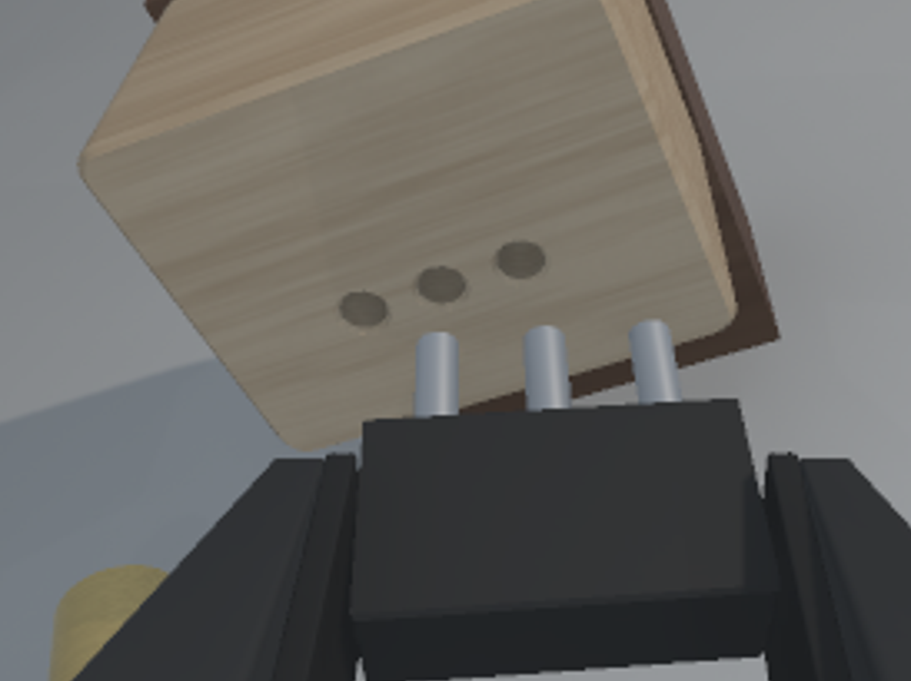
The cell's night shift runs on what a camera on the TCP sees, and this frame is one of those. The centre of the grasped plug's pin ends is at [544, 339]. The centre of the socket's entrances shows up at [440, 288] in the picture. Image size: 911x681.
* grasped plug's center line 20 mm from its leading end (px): [564, 598]
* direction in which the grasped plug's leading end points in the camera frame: [-0.08, -0.63, 0.77]
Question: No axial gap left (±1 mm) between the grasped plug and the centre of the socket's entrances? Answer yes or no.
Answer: no
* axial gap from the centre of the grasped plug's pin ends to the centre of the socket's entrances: 17 mm
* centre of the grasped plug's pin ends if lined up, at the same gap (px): [427, 432]
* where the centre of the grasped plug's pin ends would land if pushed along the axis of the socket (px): [541, 202]
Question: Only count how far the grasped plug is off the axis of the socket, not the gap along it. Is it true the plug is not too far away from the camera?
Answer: Yes
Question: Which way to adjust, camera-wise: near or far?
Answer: Far.
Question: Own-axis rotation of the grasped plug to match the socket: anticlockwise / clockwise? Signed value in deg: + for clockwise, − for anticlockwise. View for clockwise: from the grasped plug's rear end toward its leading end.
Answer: -21
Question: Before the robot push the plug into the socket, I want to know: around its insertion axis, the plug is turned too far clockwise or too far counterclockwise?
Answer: Too far clockwise
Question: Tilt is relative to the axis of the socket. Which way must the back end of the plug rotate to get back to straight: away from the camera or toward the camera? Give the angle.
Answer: Toward the camera, 7°
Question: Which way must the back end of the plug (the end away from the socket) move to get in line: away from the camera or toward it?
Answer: Toward it
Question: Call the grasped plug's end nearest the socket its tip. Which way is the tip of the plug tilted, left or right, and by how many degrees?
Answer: Left, 3 degrees
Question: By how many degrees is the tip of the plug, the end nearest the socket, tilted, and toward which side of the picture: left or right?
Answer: 3° to the left
